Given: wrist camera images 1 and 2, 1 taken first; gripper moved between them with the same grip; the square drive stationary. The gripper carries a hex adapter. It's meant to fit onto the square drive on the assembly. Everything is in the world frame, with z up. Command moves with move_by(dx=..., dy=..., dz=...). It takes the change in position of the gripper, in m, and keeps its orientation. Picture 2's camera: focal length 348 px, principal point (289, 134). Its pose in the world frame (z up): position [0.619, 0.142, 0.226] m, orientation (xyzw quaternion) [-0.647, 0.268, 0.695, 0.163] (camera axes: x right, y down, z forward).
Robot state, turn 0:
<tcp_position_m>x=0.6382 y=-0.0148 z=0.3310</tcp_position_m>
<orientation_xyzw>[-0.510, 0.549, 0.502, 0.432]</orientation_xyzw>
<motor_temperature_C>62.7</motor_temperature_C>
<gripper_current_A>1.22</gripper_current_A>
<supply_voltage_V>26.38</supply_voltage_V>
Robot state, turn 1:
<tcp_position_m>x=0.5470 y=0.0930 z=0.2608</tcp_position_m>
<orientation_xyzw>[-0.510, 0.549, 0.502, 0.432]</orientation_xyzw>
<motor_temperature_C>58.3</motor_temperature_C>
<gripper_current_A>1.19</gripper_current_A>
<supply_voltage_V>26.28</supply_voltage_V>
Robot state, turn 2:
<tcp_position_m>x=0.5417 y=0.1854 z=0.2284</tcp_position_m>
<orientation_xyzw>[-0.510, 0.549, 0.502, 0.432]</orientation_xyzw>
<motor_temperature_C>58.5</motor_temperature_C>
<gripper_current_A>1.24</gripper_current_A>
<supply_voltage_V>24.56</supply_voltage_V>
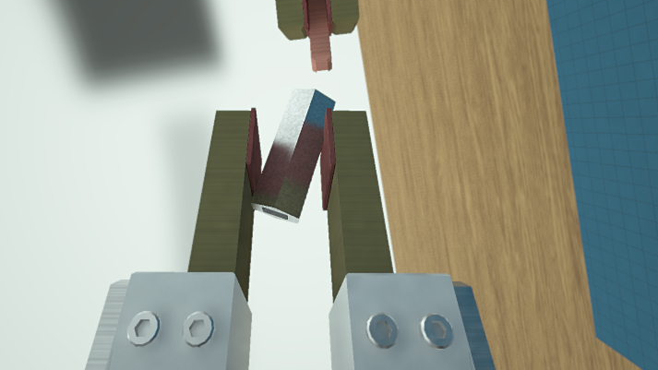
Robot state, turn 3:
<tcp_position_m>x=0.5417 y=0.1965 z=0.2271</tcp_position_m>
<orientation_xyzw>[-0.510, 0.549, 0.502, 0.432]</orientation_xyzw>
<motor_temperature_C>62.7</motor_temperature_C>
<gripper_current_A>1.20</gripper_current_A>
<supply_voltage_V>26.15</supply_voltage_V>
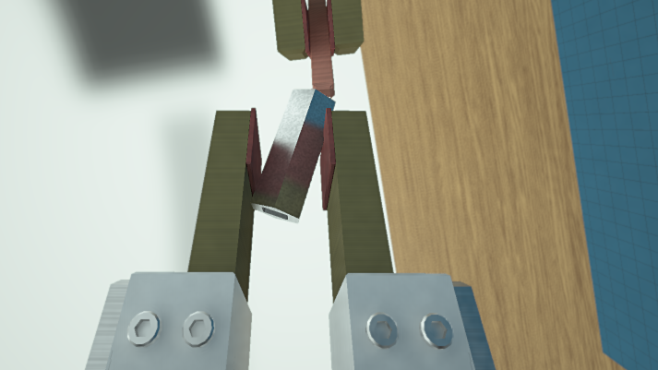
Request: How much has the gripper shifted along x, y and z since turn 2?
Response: x=0.0000 y=0.0111 z=-0.0013

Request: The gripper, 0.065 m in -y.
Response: move_by(dx=0.0000, dy=-0.0650, dz=0.0000)

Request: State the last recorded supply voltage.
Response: 26.15 V
